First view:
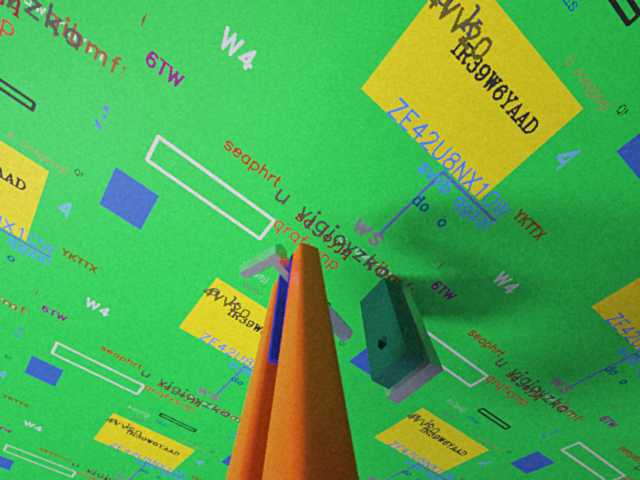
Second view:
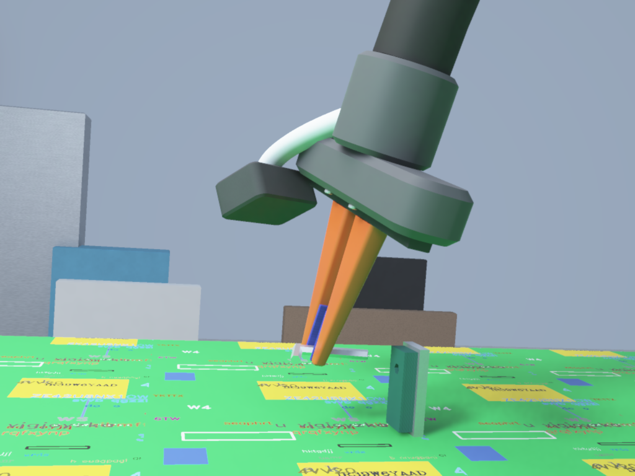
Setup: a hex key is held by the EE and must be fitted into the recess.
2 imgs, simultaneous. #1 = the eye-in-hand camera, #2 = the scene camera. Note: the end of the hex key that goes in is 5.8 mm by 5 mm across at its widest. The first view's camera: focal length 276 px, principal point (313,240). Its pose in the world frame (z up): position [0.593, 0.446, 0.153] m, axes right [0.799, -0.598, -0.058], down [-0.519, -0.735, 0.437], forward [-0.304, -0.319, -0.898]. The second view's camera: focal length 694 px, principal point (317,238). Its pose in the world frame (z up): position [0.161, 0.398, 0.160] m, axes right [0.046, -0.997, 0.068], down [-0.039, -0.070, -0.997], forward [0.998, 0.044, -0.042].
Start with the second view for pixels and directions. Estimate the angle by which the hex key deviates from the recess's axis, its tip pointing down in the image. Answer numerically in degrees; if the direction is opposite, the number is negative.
4
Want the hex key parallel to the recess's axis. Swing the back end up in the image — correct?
no
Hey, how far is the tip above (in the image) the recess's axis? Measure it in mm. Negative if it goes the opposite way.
7.9
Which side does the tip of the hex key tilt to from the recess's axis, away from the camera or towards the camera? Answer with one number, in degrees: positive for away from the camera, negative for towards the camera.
-19
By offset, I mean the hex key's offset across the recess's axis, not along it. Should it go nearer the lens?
No
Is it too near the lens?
Yes
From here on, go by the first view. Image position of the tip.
(347,335)
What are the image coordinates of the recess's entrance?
(382,342)
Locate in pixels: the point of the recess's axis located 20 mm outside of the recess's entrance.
(341,318)
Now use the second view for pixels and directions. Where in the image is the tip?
(367,354)
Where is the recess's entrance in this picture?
(396,368)
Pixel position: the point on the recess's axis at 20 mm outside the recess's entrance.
(364,368)
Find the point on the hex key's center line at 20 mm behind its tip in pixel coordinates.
(332,352)
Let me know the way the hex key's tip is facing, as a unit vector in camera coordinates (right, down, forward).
[1.00, 0.07, -0.04]
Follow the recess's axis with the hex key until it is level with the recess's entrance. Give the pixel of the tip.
(397,354)
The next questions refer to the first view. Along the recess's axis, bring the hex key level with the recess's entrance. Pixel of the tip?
(386,357)
